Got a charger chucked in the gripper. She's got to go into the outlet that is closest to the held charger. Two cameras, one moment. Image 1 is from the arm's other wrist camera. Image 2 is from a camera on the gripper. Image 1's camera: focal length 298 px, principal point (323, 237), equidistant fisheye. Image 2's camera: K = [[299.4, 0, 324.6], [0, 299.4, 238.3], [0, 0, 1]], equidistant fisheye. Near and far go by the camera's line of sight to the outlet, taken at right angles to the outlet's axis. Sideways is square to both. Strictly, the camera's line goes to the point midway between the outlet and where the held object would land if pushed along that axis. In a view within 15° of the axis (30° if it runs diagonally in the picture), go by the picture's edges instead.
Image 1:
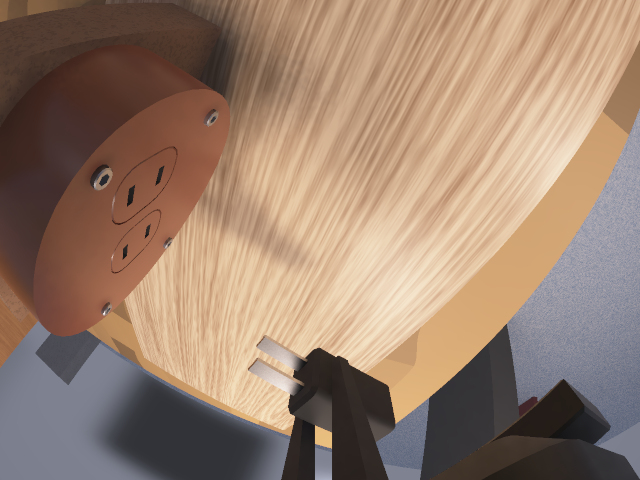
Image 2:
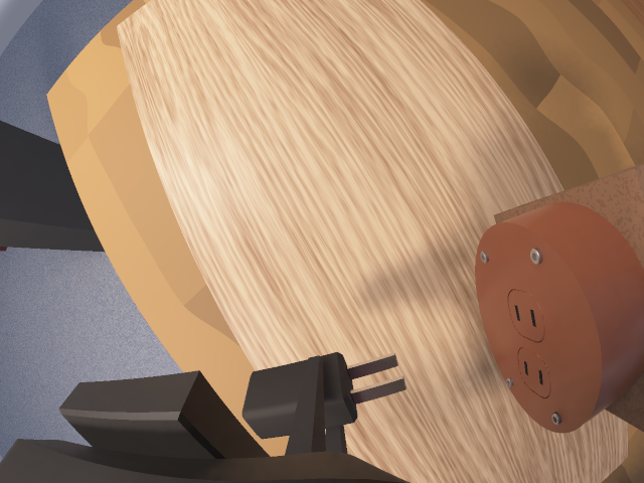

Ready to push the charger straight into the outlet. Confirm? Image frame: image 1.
No. Roll the charger 23° counterclockwise, as seen from its back end. Move the charger 6.8 mm up in the image and 2.2 mm away from the camera. Then guide it straight in.
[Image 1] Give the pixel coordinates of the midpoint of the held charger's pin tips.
(256, 351)
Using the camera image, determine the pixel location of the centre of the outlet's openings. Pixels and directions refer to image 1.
(136, 241)
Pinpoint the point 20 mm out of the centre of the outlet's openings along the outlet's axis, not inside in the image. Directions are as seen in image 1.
(179, 275)
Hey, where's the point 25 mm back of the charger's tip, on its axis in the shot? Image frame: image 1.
(315, 385)
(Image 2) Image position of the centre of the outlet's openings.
(525, 315)
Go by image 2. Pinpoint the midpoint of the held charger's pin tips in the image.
(400, 370)
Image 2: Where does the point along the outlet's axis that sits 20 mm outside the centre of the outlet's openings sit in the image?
(484, 334)
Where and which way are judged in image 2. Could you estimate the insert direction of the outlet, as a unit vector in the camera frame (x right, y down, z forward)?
[0.95, -0.30, -0.06]
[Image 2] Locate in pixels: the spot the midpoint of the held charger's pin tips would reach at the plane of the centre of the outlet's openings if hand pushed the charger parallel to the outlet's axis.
(533, 315)
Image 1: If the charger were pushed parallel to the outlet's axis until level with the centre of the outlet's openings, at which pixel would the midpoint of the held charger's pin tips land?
(123, 255)
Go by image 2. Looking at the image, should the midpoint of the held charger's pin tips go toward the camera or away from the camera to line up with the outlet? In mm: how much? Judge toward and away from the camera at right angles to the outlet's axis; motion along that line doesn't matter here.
7.0 mm away
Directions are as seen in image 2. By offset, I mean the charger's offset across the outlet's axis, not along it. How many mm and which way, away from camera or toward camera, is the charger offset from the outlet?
7.0 mm toward the camera.
